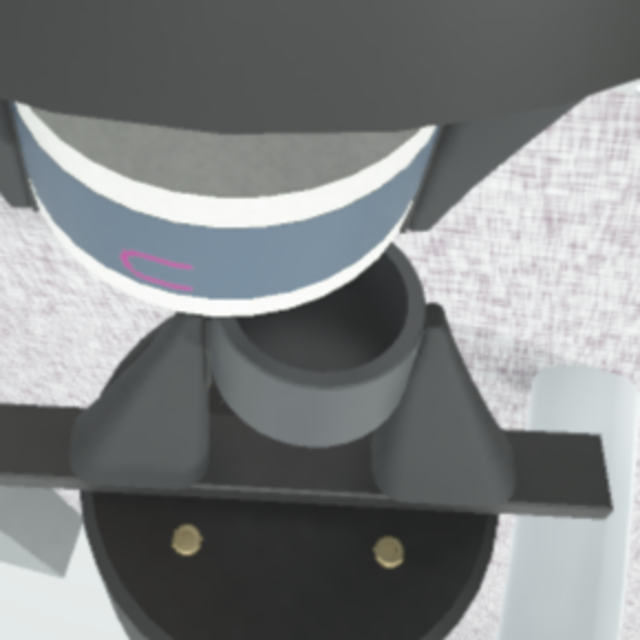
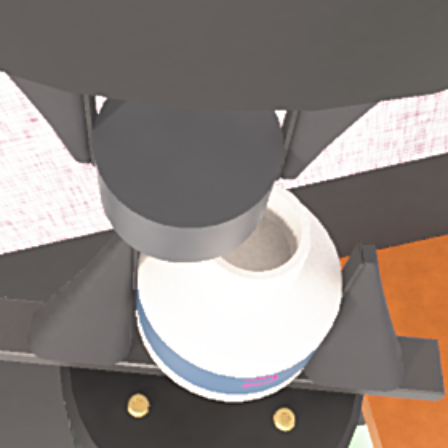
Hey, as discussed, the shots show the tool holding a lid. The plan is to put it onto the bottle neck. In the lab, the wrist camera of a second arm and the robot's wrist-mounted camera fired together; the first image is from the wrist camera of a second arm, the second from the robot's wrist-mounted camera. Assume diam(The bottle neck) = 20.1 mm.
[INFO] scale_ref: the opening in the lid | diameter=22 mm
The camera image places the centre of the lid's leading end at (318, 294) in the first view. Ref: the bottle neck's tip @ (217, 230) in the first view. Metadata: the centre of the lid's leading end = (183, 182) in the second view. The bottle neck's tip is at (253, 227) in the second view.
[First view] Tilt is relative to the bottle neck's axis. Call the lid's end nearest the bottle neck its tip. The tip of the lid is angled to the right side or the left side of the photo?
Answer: It is angled to the left side.
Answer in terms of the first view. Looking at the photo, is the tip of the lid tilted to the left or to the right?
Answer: To the left.
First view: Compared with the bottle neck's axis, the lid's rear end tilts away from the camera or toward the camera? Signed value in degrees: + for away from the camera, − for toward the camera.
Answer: -6
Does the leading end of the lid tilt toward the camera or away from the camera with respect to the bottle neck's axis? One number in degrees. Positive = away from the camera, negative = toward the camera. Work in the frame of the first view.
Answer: +6
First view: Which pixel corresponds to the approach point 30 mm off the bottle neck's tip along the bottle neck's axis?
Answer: (211, 344)
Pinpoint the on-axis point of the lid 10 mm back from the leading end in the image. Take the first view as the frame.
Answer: (311, 337)
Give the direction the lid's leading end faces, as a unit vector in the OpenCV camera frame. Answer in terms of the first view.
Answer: [0.00, -0.65, -0.76]
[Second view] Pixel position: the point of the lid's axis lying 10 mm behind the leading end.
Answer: (186, 153)
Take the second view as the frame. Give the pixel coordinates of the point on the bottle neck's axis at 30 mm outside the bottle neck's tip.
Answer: (286, 125)
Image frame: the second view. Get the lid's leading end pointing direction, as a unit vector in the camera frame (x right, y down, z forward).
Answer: [-0.03, 0.47, 0.88]
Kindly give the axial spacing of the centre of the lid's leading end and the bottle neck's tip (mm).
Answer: 13 mm
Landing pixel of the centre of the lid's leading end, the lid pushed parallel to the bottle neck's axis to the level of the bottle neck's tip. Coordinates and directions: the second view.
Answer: (178, 221)
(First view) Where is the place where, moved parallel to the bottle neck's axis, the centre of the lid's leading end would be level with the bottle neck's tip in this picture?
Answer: (331, 239)
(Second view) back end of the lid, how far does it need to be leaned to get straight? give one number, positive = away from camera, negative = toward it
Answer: +6°
